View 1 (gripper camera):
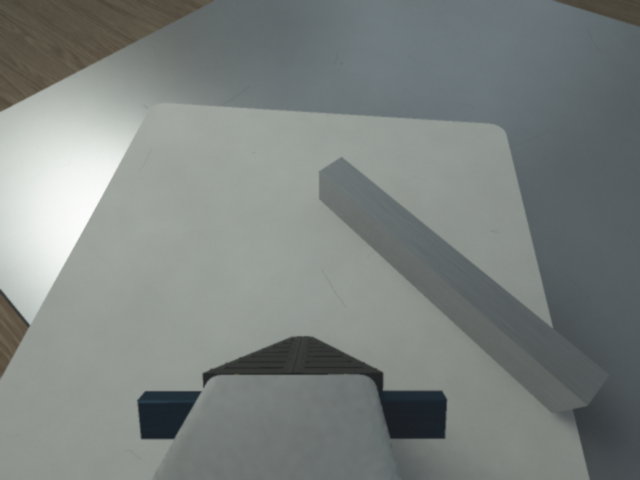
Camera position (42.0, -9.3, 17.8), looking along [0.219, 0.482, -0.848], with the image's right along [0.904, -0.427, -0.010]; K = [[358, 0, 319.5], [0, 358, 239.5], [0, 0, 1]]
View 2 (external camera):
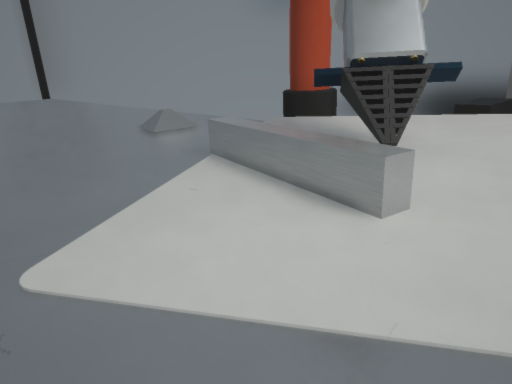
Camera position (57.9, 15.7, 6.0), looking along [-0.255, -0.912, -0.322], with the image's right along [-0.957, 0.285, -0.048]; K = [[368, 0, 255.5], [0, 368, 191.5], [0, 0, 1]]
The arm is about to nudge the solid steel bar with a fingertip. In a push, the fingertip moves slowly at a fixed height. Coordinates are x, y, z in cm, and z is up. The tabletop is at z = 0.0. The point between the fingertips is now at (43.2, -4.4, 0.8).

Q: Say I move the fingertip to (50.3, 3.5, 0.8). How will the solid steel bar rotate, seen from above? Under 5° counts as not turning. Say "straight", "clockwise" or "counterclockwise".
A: clockwise

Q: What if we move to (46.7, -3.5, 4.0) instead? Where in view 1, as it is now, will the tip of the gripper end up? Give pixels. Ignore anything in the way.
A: (365, 266)
